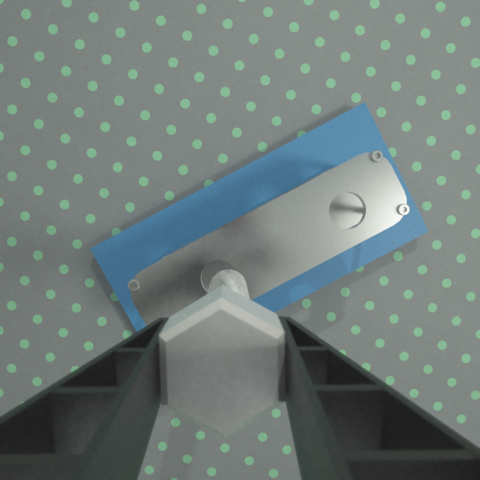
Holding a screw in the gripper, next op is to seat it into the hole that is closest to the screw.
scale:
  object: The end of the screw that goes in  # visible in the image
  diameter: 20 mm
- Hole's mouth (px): [219, 278]
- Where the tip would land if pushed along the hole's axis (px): [228, 280]

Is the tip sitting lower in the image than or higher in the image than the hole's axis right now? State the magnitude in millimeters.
Lower, 1.3 mm

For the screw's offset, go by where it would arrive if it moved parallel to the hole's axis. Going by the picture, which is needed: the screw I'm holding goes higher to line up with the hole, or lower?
higher
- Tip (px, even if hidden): [228, 287]
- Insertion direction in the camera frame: [-0.02, -0.06, 1.00]

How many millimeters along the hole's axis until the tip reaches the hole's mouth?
Hard to tell when looking along the axis: probably 6 to 30 mm. A look from the side would settle it.
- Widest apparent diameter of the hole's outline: 37 px
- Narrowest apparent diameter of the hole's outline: 36 px
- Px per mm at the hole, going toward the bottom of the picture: 1.7
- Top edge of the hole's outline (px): [219, 260]
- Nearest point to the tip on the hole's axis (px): [217, 285]

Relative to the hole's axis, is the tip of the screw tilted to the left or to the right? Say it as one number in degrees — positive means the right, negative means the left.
0
